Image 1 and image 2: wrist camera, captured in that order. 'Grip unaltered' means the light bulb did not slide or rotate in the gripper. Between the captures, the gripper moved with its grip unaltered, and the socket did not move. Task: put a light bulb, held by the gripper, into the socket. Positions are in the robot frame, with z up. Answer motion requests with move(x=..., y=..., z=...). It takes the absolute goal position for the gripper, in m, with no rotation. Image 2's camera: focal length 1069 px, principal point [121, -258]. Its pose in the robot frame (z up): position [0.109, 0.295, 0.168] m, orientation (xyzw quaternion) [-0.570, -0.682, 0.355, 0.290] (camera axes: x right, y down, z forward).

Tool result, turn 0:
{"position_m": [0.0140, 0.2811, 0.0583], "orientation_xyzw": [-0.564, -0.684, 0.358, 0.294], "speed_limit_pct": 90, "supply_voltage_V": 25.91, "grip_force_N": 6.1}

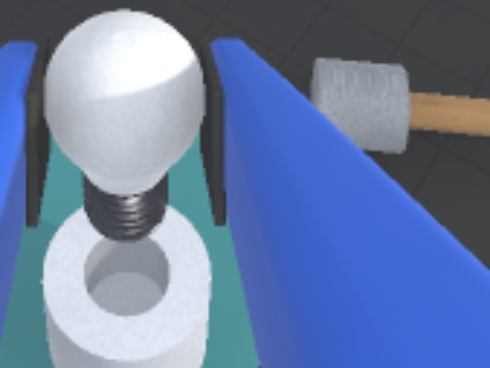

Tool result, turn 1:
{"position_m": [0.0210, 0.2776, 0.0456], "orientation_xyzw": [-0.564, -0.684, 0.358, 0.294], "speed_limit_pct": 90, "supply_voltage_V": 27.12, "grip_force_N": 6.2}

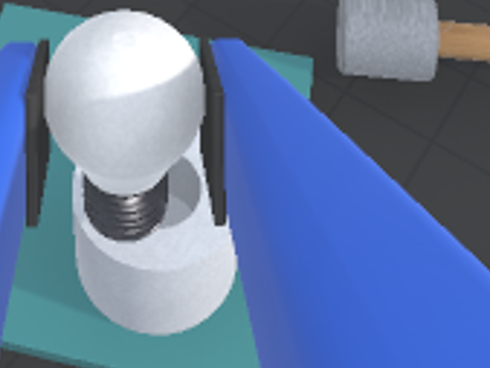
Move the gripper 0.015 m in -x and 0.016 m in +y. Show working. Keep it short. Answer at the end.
Now at [0.0210, 0.2776, 0.0456]
Move by [-0.0150, 0.0160, 0.0000]
x: 0.0210 - 0.0150 = 0.0060
y: 0.2776 + 0.0160 = 0.2936
z: 0.0456 + 0.0000 = 0.0456
Answer: move(x=0.0060, y=0.2936, z=0.0456)
